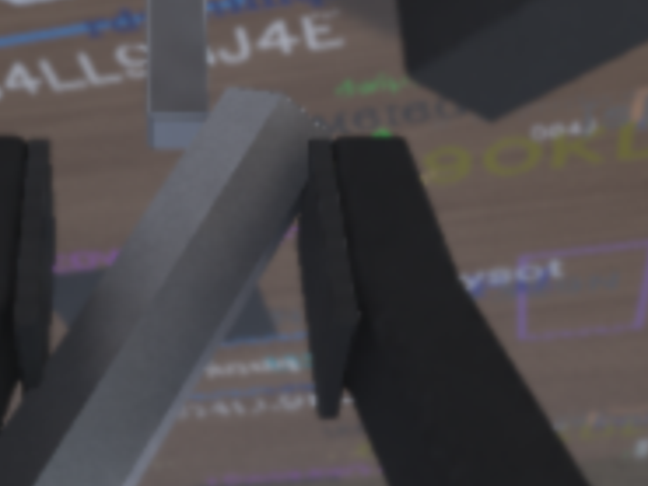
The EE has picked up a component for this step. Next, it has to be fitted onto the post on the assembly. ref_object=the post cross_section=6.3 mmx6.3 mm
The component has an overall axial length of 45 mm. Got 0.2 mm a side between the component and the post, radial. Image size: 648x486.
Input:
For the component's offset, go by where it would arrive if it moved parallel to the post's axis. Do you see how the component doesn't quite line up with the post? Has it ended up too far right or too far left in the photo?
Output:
It's ended up too far right.
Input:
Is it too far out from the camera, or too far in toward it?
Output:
Too far in toward the camera, 5.1 mm.
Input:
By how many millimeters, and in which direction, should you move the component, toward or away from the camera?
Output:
5.1 mm away from the camera
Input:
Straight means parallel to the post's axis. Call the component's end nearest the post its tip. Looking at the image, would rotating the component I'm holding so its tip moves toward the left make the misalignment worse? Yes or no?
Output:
No
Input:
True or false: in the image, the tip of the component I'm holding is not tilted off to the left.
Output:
True
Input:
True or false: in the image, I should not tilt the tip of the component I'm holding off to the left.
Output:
False
